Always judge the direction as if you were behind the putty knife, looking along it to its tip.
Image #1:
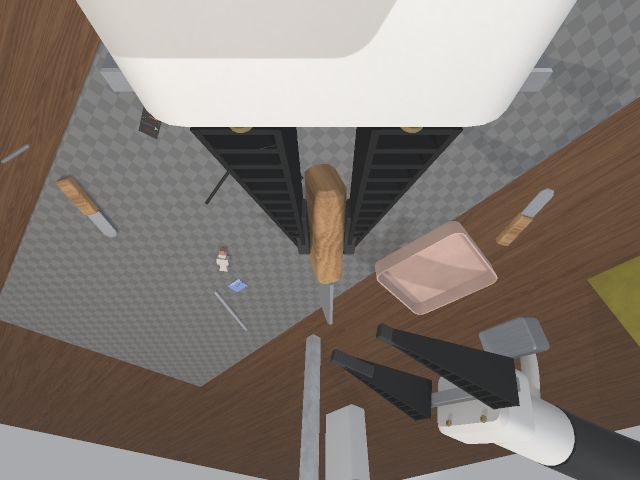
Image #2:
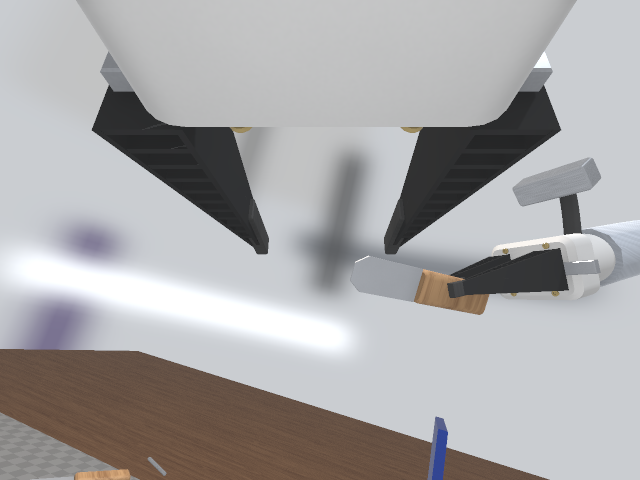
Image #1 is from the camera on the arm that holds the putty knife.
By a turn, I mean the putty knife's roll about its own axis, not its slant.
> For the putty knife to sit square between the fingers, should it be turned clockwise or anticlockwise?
clockwise

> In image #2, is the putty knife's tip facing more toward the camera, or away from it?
toward
